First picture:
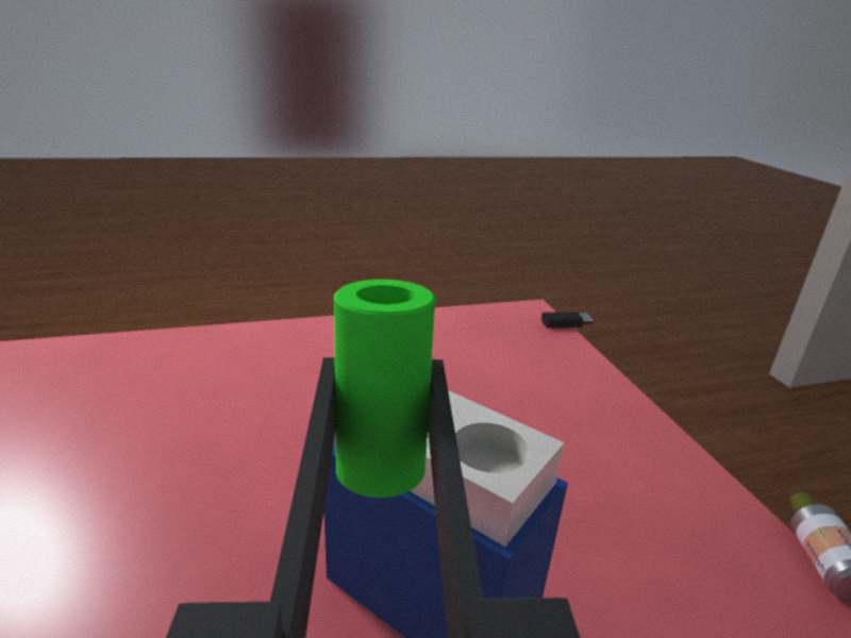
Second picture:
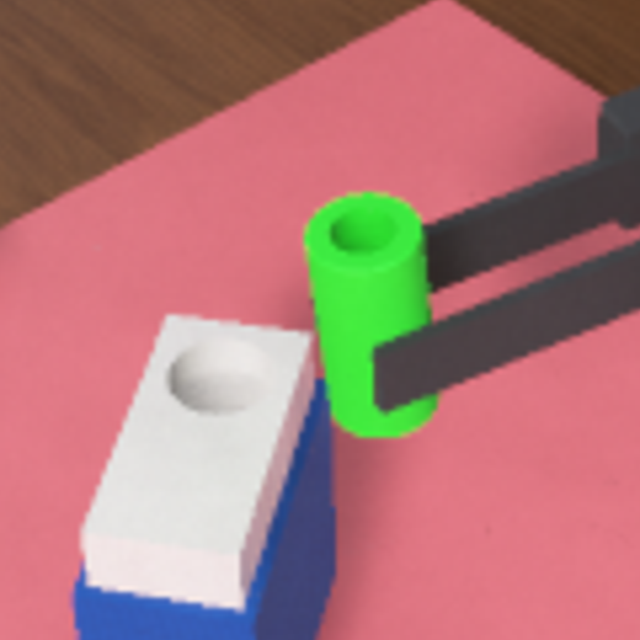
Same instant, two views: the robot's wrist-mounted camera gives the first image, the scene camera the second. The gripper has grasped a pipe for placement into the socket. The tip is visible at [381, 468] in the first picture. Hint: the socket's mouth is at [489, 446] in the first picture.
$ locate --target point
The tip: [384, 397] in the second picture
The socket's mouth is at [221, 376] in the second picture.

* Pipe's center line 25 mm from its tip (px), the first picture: [382, 390]
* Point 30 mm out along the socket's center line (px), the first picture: [500, 370]
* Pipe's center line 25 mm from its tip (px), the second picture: [374, 320]
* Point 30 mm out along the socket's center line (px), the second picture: [213, 282]
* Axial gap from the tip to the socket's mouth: 12.4 mm
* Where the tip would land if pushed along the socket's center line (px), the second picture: [385, 435]
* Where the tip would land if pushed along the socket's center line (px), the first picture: [380, 500]
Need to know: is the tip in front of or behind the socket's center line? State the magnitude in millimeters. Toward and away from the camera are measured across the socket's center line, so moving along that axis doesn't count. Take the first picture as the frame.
29.5 mm in front
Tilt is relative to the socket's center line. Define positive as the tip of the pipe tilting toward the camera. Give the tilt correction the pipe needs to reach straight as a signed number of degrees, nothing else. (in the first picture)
-5
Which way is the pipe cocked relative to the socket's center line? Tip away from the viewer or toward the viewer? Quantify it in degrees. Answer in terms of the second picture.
2 deg away
